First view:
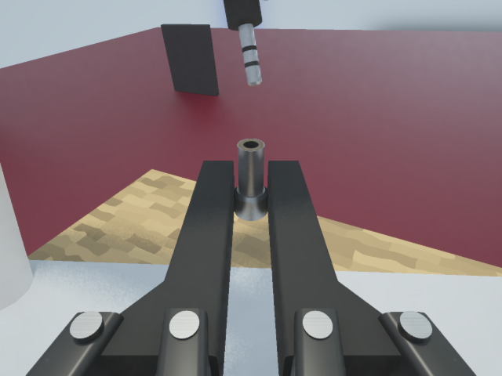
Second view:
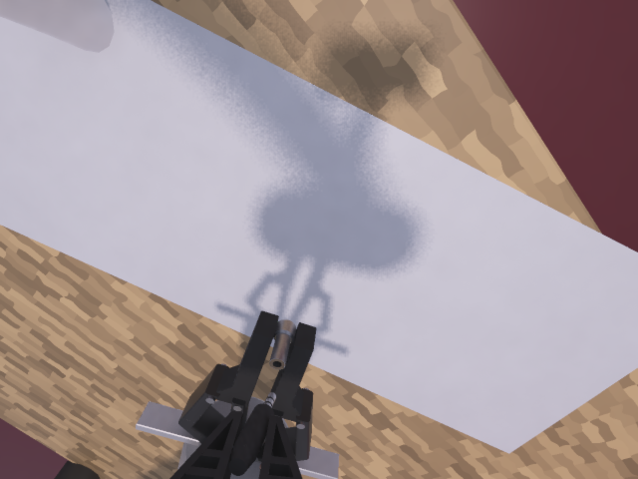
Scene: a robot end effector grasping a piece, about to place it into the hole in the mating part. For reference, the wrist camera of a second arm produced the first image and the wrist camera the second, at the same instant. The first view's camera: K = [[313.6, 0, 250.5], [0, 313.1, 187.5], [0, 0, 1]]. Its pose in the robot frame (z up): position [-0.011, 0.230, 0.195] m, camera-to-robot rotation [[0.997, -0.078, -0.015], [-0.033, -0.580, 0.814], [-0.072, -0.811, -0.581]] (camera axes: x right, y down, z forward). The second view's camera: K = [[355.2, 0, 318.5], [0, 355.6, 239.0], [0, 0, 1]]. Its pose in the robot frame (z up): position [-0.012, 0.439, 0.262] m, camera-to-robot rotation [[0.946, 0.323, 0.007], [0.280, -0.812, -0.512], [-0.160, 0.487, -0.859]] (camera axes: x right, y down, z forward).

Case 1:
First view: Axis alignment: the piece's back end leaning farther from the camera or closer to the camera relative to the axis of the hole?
farther

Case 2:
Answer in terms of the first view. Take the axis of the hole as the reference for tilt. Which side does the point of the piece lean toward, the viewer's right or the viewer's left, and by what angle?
The viewer's right, 10°

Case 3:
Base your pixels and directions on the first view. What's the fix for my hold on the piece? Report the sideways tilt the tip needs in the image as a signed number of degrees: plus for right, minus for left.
-10°
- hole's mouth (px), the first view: (250,144)
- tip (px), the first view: (255,85)
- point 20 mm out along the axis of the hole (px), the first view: (250,68)
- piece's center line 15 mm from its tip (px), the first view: (244,19)
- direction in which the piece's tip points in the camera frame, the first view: [0.17, 0.97, 0.16]
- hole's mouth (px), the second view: (277,364)
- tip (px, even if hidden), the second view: (272,395)
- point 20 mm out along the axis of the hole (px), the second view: (267,404)
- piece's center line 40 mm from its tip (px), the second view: (240,460)
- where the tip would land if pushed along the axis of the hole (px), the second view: (279,364)
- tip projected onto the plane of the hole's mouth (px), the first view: (254,143)
